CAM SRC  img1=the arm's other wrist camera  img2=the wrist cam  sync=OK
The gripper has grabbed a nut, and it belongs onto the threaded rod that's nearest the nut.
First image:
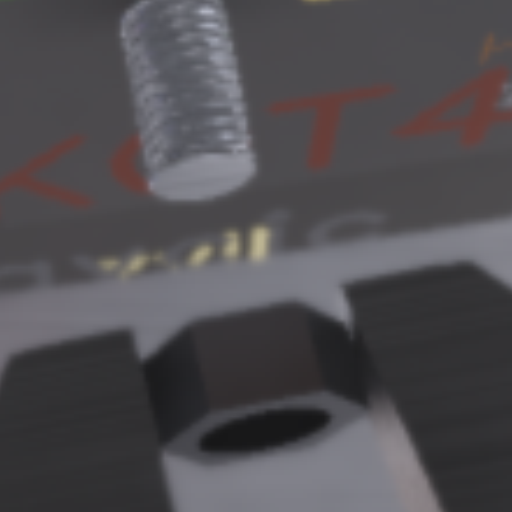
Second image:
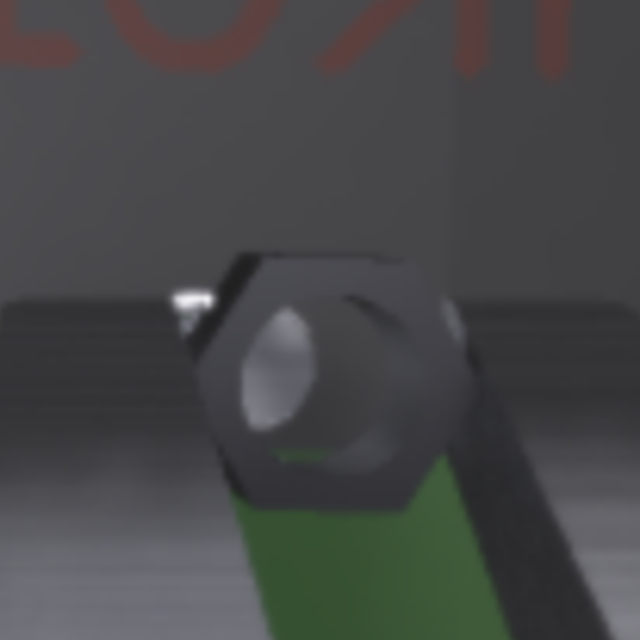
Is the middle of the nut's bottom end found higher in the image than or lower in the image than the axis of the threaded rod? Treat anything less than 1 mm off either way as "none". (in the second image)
none

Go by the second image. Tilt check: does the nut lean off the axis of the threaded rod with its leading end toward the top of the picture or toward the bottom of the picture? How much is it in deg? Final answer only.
up, 2 deg

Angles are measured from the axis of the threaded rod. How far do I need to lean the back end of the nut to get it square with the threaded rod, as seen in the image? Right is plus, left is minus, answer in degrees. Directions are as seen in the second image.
3°

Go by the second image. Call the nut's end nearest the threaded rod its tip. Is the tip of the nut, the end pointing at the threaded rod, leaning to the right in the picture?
Yes

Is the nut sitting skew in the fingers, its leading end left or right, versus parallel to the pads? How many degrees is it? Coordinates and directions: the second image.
0 deg
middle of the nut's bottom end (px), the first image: (241, 340)
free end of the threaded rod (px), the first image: (202, 179)
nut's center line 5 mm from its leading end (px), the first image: (263, 429)
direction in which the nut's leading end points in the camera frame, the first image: [-0.13, -0.90, 0.41]
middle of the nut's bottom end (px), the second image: (302, 374)
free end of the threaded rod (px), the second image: (251, 364)
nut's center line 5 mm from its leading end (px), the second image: (333, 385)
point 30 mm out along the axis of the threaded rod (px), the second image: (510, 413)
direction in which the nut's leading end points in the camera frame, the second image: [0.00, -0.04, 1.00]
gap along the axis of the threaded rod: 9.4 mm
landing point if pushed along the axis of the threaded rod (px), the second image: (242, 362)
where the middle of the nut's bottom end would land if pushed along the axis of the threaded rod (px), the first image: (210, 178)
